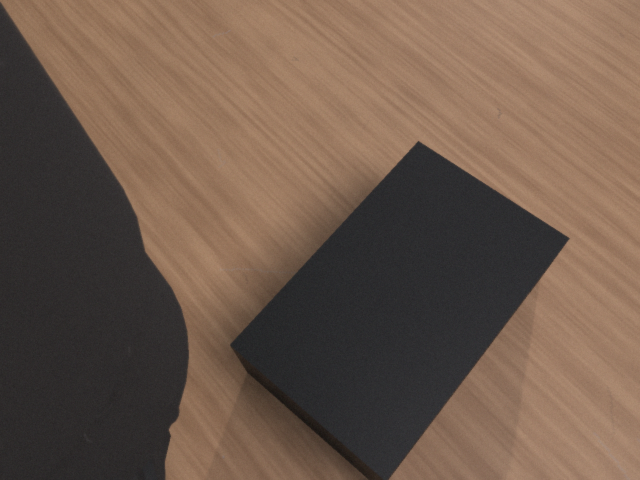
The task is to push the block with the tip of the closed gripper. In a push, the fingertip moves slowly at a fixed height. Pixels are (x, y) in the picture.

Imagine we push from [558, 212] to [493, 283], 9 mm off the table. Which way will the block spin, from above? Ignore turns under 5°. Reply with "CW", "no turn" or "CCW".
CW
